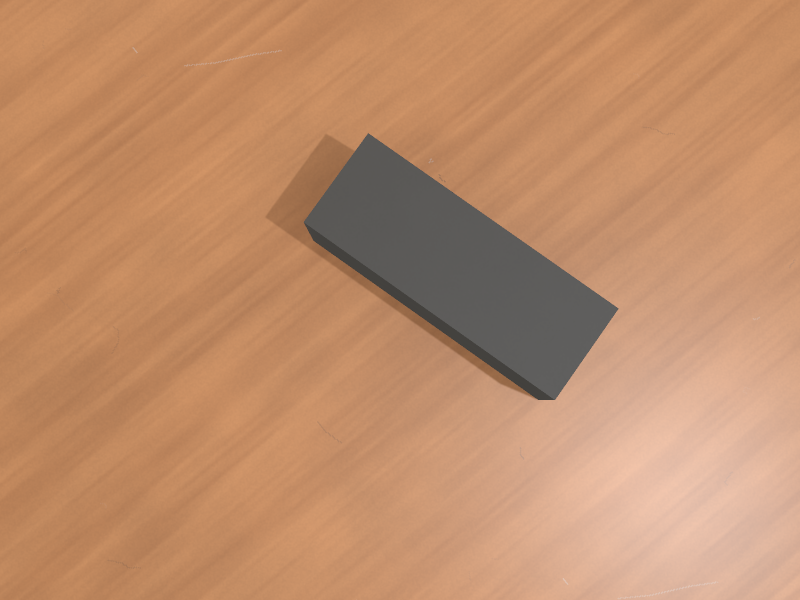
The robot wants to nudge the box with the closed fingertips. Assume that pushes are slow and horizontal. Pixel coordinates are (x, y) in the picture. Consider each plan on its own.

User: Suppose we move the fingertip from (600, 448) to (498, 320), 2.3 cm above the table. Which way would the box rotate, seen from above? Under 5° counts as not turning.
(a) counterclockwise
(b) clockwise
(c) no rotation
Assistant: c

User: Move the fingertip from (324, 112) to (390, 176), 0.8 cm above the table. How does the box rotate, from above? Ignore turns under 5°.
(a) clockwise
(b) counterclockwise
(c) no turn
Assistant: c

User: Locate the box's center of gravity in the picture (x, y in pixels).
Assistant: (457, 272)
